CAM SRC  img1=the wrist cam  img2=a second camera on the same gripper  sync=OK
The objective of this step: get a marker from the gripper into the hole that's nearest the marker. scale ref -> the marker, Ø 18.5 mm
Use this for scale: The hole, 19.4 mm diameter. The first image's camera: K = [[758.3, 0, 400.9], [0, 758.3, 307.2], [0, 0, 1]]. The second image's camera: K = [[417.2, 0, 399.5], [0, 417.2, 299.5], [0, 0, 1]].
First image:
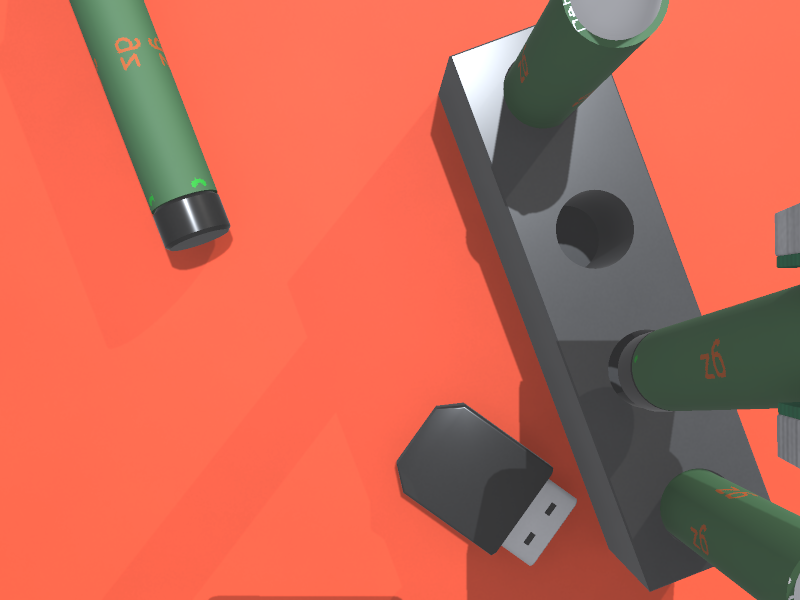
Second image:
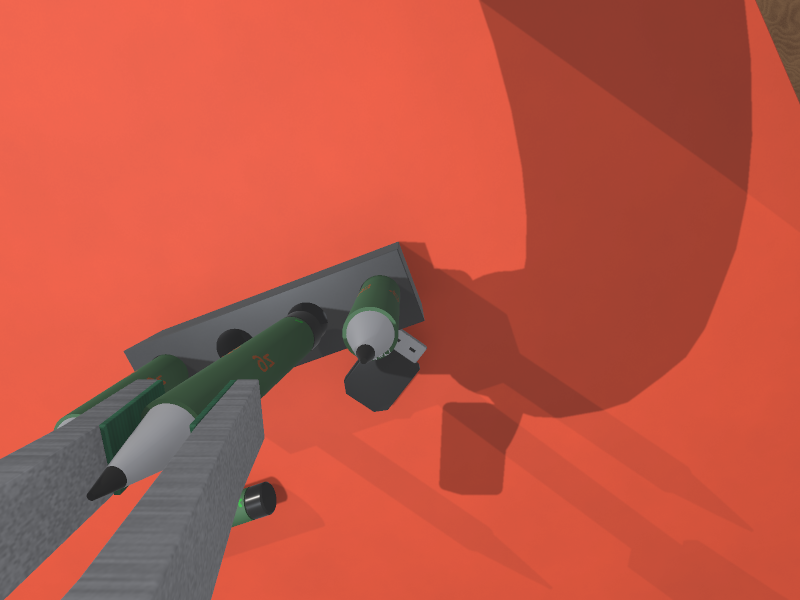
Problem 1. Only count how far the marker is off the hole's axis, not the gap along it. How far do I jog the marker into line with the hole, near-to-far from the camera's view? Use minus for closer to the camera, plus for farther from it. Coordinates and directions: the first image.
+1.1 mm
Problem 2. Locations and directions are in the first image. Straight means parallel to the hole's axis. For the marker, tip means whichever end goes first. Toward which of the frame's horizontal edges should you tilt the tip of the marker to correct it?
Toward the top edge
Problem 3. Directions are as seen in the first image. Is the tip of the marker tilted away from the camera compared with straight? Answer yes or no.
yes
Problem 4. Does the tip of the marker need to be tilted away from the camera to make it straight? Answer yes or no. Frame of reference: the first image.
no
